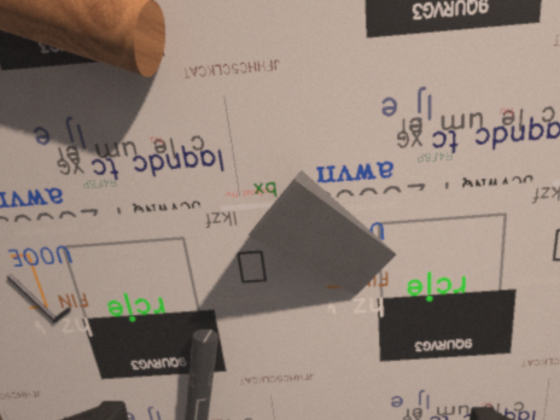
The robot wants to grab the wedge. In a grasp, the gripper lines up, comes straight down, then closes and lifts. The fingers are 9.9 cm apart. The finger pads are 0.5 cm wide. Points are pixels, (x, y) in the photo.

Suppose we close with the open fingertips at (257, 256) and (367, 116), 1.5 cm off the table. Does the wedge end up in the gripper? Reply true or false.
true
